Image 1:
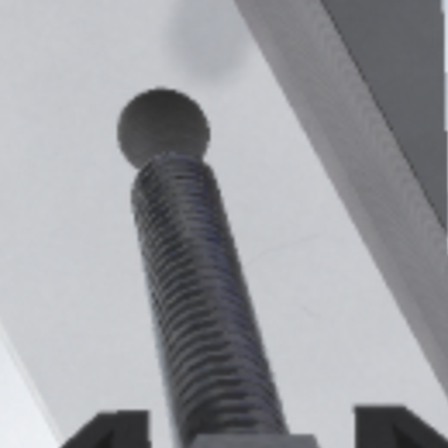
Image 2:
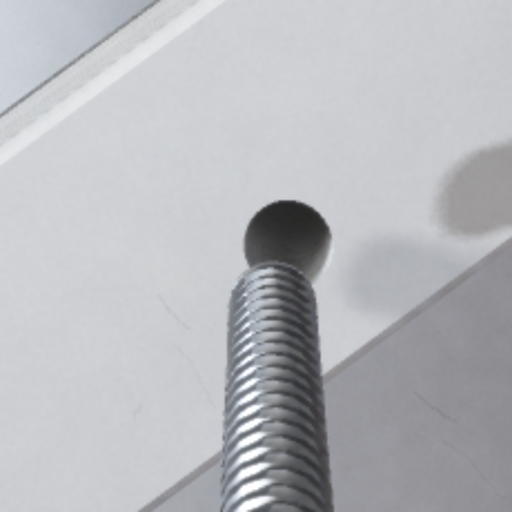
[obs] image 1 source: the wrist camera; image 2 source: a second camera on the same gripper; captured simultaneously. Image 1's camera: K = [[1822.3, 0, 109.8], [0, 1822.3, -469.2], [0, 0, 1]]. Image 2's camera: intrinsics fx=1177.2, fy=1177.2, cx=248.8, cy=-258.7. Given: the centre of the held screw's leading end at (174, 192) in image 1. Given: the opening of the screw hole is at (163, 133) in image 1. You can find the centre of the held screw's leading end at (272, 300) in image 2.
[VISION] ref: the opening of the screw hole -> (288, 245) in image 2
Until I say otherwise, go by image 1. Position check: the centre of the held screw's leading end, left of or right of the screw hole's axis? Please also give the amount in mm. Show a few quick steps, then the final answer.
Tip at (174, 192), screw hole at (163, 133)
Gap along the axis ≈ 8.7 mm
Pushed straight in, it lands at (180, 150)
Its miss has a component of 18.9 px right
Scale that way ≈ 10.81 px/mm
Offset = 18.9 / 10.81 = 1.7 mm
Answer: 1.7 mm right

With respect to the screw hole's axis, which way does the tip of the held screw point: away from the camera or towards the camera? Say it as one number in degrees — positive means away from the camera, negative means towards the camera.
2

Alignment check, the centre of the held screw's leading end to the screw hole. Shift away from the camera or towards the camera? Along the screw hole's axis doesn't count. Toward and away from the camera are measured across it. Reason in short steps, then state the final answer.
Image 1: tip at (174, 192), screw hole at (163, 133)
Image 2: tip at (272, 300), screw hole at (288, 245)
Let g be the gap along the axis, d the offset away from image 1's camera, and s the offset to the right in image 1
s ≈ 1.8 mm
In image 1 it looks 4.7 mm out along the axis: 0.4 g + 0.92 d - 0.01 s = 4.7
In image 2 it looks -1.3 mm across the axis (right is positive): -1.0 d + 0.03 s = -1.3
Solving: g = 8.7 mm, d = 1.4 mm
Answer: Towards

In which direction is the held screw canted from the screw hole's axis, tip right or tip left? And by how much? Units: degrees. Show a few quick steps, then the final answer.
Tip at (174, 192)
30 mm back along its center line: (217, 378)
If it were straight, that would be at (150, 380)
The difference has a component of 65.4 px right
At about 14.02 px/mm, that's 65.4 / 14.02 = 4.7 mm
Its back end leans asin(4.7 / 30) = 9° that way, so its tip points left
Answer: 9° left

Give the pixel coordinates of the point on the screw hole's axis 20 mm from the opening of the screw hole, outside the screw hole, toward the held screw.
(147, 235)

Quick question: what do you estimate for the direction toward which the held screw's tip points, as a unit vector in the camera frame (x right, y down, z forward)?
[-0.07, -0.08, 0.99]

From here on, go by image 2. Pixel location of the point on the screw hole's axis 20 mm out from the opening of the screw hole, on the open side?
(286, 336)

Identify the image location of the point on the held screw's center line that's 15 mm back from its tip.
(274, 411)

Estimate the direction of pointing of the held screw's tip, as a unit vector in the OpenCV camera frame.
[0.01, -0.10, 1.00]

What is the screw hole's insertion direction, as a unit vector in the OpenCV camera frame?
[0.04, 0.06, 1.00]

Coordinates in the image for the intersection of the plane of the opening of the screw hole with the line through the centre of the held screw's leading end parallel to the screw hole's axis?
(274, 263)

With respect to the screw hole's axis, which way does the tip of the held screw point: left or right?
Left

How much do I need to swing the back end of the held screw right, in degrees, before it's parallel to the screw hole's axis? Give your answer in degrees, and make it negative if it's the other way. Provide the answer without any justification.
-2
